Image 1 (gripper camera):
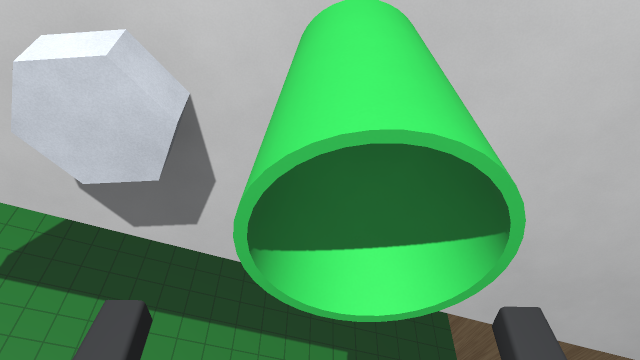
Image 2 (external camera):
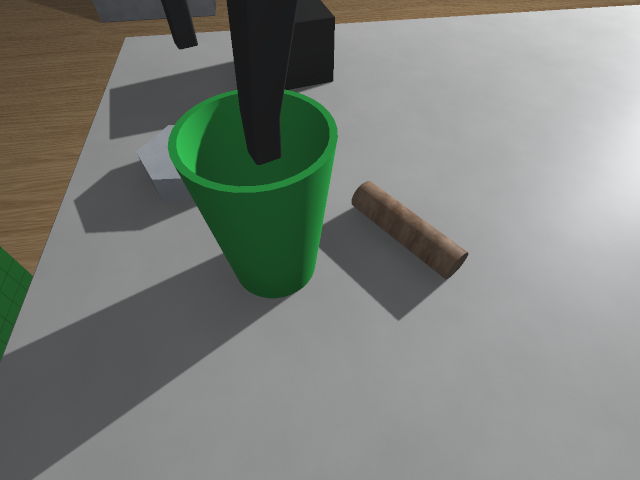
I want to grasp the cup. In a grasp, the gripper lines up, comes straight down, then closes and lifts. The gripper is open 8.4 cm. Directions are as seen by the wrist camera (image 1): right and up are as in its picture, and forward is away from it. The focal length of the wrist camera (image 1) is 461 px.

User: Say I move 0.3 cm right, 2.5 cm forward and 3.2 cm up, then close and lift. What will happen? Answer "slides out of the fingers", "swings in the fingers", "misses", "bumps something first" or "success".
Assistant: bumps something first

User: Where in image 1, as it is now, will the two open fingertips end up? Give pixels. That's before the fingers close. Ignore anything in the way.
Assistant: [190, 178] and [472, 183]

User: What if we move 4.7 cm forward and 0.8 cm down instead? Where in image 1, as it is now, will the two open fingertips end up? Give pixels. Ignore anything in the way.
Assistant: [199, 296] and [443, 300]

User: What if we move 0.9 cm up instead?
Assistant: [149, 274] and [495, 280]

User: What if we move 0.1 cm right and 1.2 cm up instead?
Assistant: [154, 264] and [500, 269]

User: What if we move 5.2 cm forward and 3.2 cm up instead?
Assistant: [203, 179] and [439, 183]

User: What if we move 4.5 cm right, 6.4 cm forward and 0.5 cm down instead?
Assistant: [327, 278] and [549, 282]
